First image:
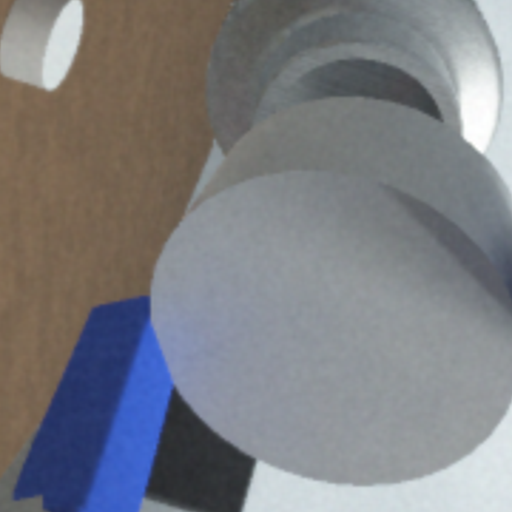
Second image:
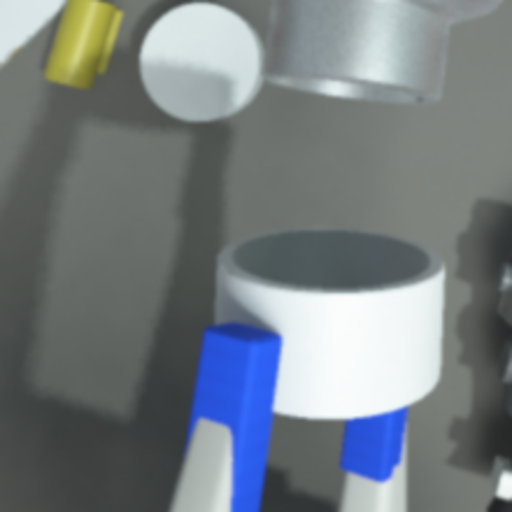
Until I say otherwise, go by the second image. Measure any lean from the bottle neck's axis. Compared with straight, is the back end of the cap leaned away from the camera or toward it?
Away from the camera
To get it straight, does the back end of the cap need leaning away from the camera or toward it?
Toward the camera
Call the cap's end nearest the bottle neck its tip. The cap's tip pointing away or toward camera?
toward
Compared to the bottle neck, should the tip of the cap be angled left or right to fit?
Right.
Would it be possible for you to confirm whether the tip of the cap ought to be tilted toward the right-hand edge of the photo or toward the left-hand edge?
It ought to be tilted toward the right-hand edge.
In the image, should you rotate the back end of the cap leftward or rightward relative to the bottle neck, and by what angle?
Leftward, 5°
